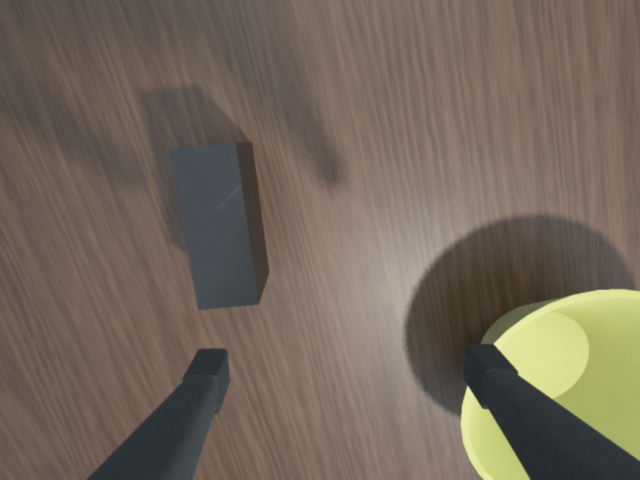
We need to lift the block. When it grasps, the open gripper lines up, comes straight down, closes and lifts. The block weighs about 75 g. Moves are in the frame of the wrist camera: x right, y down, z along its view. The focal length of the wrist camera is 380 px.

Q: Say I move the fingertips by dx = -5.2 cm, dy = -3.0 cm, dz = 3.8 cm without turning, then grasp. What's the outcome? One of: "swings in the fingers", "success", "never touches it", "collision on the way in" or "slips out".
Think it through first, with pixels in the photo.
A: Open fingertips: (125, 263) and (305, 261)
Their height above the table: 4.8 cm
Way in: clear.
Between the pads: nothing. They close 0.5 cm short of it.
Answer: never touches it
